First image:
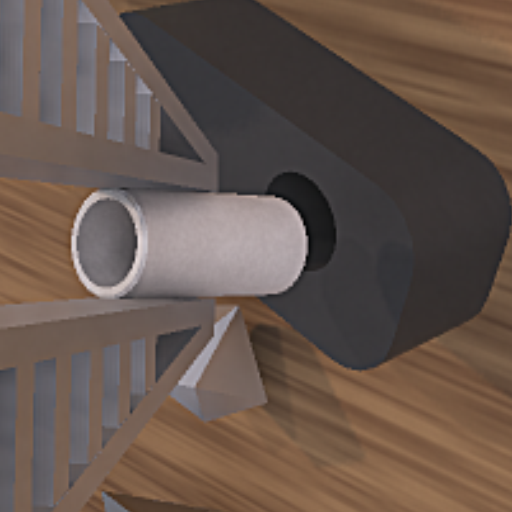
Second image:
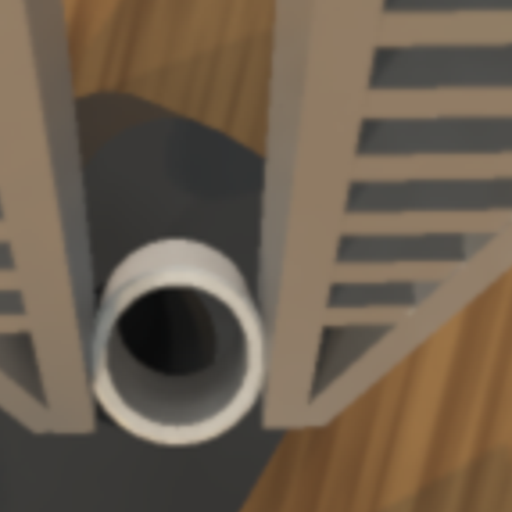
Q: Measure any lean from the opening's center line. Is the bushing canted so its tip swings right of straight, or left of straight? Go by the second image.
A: Right

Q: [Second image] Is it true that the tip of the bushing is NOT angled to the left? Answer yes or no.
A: yes

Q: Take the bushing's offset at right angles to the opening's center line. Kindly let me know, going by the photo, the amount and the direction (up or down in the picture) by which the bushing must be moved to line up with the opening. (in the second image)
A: Down, 6.1 mm

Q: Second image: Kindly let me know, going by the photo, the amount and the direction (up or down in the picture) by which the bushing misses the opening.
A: Up, 6.1 mm

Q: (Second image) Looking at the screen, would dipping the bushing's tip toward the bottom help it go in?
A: No

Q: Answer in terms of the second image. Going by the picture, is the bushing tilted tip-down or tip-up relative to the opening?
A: tip-down
